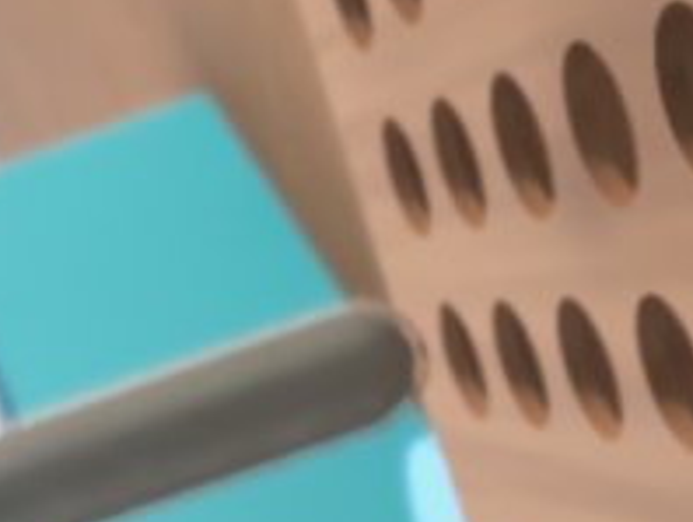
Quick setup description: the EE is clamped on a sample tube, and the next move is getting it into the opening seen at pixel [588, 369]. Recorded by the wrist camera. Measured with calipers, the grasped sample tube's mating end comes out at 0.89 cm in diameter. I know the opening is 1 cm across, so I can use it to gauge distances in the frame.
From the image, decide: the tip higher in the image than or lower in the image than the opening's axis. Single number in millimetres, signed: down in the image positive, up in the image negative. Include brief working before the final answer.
Tip at (422, 345), opening at (588, 369)
Gap along the axis ≈ 10.0 mm
Pushed straight in, it lands at (572, 293)
Its miss has a component of 77.3 px up in the image
Scale that way ≈ 15.47 px/mm
Offset = 77.3 / 15.47 = 5.0 mm
Answer: -5.0

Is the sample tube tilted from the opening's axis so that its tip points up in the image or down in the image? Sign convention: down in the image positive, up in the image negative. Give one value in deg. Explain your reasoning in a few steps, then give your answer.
Tip at (422, 345)
20 mm back along its center line: (128, 451)
If it were straight, that would be at (127, 449)
The difference has a component of 1.5 px down in the image
At about 15.35 px/mm, that's 1.5 / 15.35 = 0.1 mm
Its back end leans asin(0.1 / 20) = 0° that way
Answer: 0
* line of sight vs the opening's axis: 73°
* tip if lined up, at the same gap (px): (440, 421)
